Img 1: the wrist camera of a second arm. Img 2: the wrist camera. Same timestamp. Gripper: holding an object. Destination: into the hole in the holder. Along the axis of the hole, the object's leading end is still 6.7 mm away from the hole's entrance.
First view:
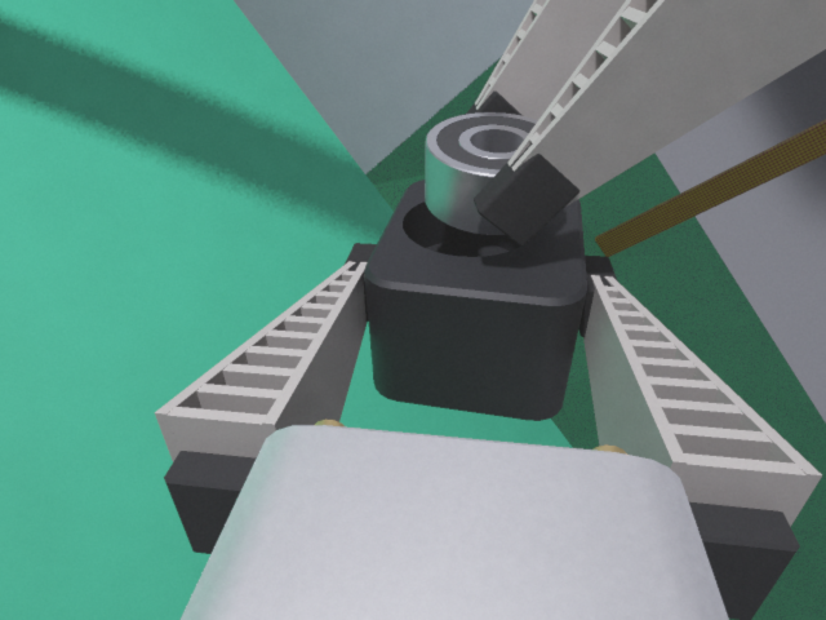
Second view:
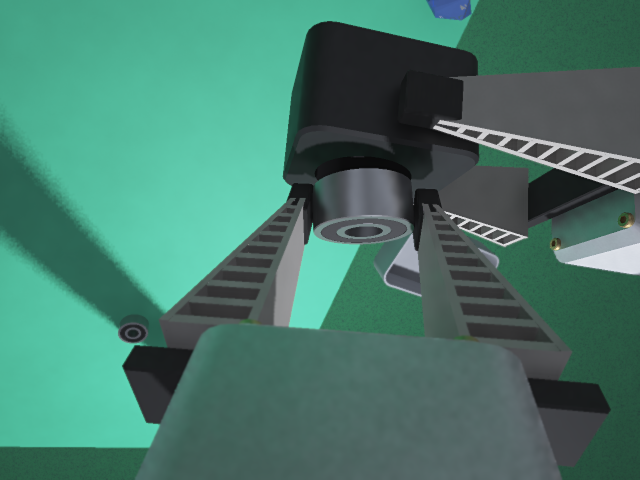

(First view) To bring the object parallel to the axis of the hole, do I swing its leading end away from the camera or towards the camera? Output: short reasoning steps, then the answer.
If it were straight, the object would be seen about 65° from end-on
It's seen about 60° from end-on
Its tail end leans 65 - 60 = 5° towards the camera, so its leading end points away from the camera
So: towards
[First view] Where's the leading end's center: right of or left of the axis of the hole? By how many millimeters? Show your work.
Leading end at (491, 197), hole at (468, 222)
Gap along the axis ≈ 6.7 mm
Pushed straight in, it lands at (489, 221)
Its miss has a component of 20.7 px right
Scale that way ≈ 3.89 px/mm
Offset = 20.7 / 3.89 = 5.3 mm
So: right, 5.3 mm
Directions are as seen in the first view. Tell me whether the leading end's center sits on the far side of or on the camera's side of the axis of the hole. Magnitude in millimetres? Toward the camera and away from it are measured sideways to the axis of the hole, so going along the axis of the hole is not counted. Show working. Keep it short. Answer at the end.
The first view: leading end at (491, 197), hole at (468, 222)
The second view: leading end at (361, 189), hole at (362, 177)
Let g be the gap along the axis, d the offset away from the first view's camera, and s the offset to the right in the first view
s ≈ 5.3 mm
In the first view it looks 6.4 mm out along the axis: 0.89 g + 0.46 d - 0.01 s = 6.4
In the second view it looks -0.1 mm across the axis (right is positive): -0.98 d + 0.2 s = -0.1
Solving: g = 6.6 mm, d = 1.2 mm
So: far side, 1.2 mm
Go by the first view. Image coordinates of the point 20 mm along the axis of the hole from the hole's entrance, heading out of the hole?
(472, 146)
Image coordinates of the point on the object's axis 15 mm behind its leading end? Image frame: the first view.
(497, 141)
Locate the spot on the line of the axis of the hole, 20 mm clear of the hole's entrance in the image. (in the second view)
(359, 231)
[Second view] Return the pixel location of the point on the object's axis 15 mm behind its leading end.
(363, 231)
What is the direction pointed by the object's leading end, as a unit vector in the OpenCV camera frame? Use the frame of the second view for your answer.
[-0.02, -0.97, 0.26]
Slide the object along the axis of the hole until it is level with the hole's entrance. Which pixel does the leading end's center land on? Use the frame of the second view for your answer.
(362, 171)
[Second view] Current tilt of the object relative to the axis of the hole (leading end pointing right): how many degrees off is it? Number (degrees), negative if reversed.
-6
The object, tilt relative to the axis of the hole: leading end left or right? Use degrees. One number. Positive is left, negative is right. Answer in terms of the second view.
+6
